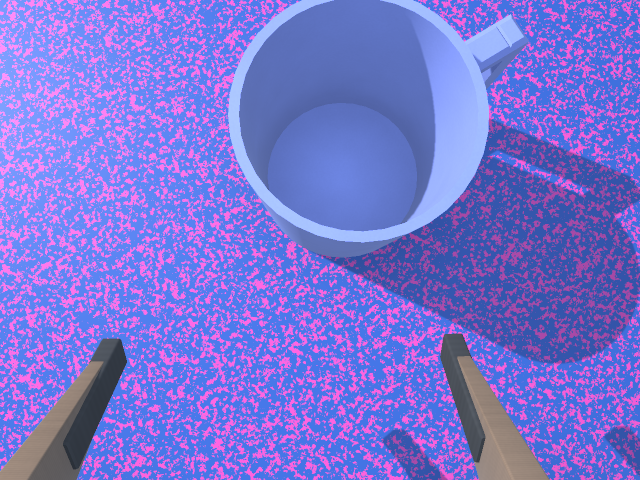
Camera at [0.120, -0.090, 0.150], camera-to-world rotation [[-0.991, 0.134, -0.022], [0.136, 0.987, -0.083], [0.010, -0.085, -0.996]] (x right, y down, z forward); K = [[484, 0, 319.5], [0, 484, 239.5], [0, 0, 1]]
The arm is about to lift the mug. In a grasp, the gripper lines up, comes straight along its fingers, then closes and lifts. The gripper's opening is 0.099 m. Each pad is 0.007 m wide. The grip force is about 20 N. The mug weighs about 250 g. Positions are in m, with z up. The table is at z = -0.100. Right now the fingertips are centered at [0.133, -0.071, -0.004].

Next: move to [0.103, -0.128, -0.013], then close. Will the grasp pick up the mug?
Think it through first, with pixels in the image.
Open fingertips: [205, 165] and [494, 163]
Their height above the table: 0.087 m
Way in: clear.
The fingers overlap it by 0.015 m from their tips.
Width at the pads: 0.079 m
Once gripped, the pads press on it about 20° from head-on.
Weight: about 250 g
Center of mass: [358, 149]
The pads can hold that.
Answer: Yes.

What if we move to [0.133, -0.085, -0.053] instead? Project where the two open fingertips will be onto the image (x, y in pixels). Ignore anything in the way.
[167, 298] and [405, 294]

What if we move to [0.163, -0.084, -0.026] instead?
[60, 314] and [337, 310]
